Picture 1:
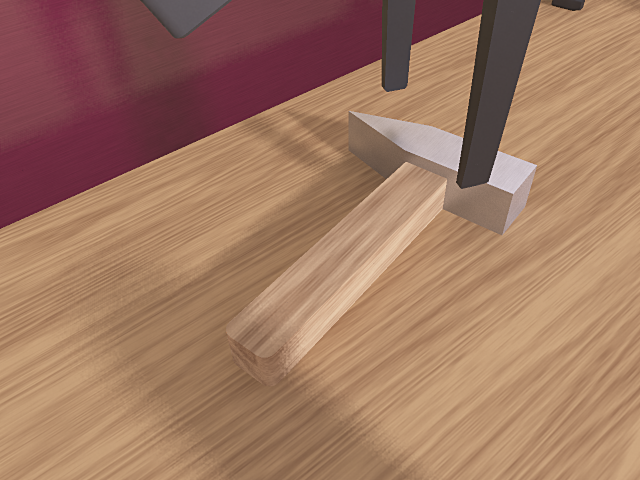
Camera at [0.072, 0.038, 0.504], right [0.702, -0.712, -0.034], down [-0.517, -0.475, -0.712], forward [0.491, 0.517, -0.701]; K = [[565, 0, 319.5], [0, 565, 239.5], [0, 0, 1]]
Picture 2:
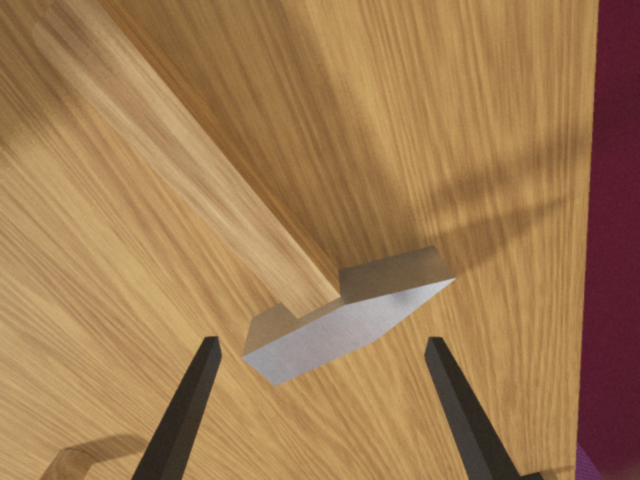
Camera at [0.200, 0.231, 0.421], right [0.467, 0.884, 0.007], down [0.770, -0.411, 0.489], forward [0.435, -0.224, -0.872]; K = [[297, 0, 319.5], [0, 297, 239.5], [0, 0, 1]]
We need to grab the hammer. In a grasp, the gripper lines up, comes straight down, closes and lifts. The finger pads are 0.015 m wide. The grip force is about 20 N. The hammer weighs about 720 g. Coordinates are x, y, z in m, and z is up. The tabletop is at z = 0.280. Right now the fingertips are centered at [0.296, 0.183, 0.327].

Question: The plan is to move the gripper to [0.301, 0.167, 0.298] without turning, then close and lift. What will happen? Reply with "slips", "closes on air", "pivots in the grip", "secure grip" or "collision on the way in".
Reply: collision on the way in

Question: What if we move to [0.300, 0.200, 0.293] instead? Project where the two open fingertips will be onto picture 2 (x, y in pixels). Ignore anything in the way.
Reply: [267, 288] and [437, 288]

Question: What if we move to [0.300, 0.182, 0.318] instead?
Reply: [229, 335] and [420, 335]
